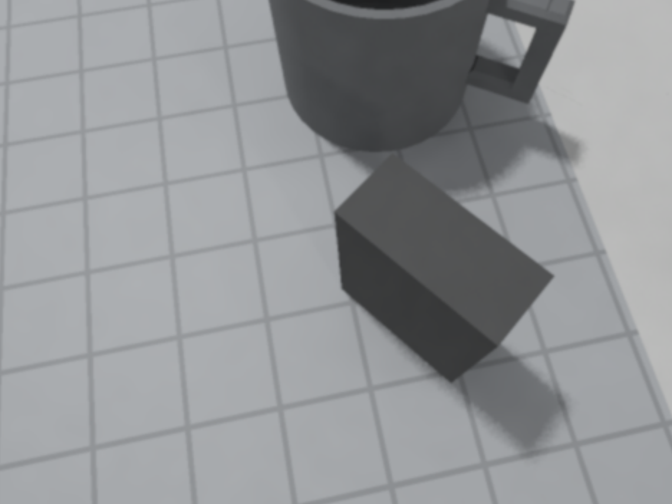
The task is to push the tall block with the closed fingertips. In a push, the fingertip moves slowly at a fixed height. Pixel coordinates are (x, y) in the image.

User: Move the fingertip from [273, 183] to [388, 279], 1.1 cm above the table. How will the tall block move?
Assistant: It slides along with almost no turn.
